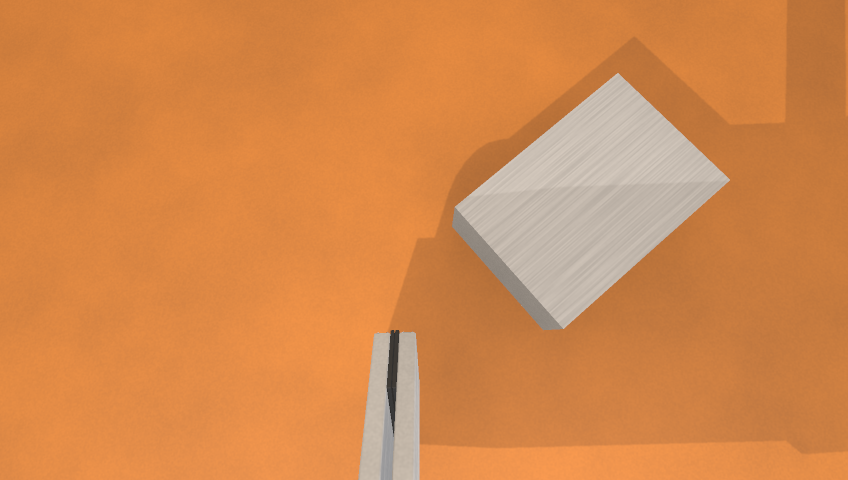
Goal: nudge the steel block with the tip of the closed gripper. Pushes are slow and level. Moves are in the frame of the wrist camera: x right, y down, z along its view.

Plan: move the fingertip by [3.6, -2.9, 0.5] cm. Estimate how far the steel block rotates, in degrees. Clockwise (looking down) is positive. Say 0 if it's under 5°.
0
